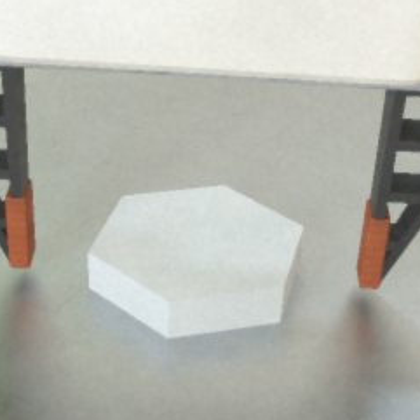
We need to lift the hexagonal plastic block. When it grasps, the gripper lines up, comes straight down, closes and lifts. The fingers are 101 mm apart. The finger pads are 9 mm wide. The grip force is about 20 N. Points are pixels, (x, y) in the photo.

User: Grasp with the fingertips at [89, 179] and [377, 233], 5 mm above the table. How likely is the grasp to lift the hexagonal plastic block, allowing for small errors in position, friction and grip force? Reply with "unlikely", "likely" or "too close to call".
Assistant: unlikely
